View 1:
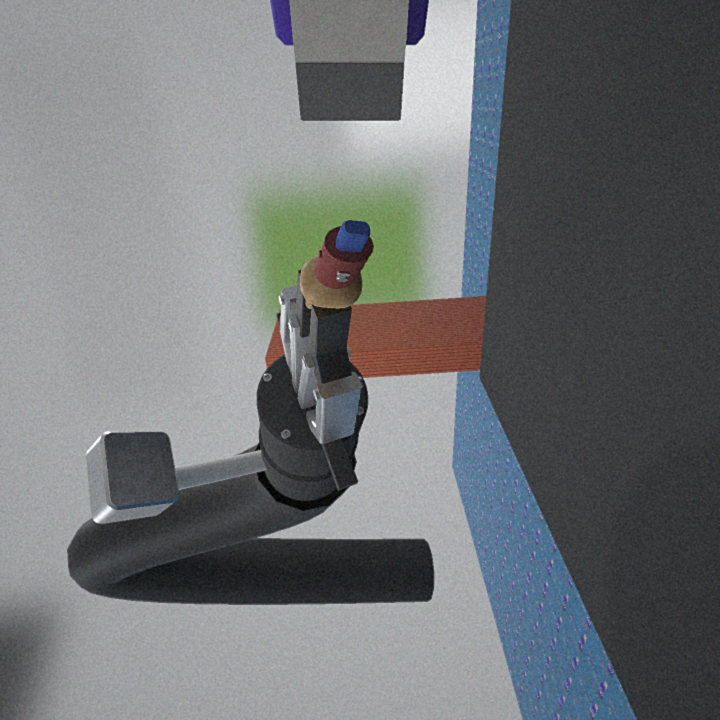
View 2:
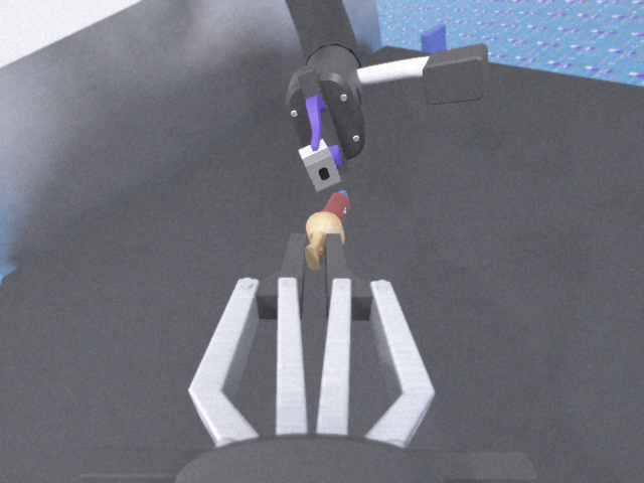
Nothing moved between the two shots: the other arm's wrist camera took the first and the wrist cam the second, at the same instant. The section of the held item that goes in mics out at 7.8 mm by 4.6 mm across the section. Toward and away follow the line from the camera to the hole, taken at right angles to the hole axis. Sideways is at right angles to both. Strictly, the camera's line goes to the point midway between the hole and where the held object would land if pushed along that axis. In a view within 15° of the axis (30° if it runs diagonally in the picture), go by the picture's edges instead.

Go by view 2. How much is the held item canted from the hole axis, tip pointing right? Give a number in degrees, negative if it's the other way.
+26

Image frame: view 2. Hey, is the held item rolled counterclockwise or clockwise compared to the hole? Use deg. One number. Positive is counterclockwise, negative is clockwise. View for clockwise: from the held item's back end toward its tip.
-5

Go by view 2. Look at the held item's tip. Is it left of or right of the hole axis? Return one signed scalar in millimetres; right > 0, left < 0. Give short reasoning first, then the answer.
Tip at (344, 195), hole at (324, 174)
Gap along the axis ≈ 28.2 mm
Pushed straight in, it lands at (331, 172)
Its miss has a component of 7.7 px right
Scale that way ≈ 1.56 px/mm
Offset = 7.7 / 1.56 = 4.9 mm
Final answer: +4.9

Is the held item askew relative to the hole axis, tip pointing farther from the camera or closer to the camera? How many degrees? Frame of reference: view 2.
17° farther

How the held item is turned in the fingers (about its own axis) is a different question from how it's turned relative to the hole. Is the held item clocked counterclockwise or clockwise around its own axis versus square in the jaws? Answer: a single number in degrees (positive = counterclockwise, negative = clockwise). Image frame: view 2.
+17
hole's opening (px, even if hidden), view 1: (351, 104)
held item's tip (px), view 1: (357, 227)
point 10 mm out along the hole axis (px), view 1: (351, 149)
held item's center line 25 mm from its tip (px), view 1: (339, 266)
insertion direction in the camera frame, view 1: [0.00, -0.65, -0.76]
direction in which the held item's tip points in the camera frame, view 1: [0.24, -0.21, -0.95]
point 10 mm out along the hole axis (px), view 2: (328, 182)
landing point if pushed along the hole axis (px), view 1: (356, 114)

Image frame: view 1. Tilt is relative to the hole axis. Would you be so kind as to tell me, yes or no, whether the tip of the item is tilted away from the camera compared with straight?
No

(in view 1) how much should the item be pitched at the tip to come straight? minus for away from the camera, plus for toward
-28°
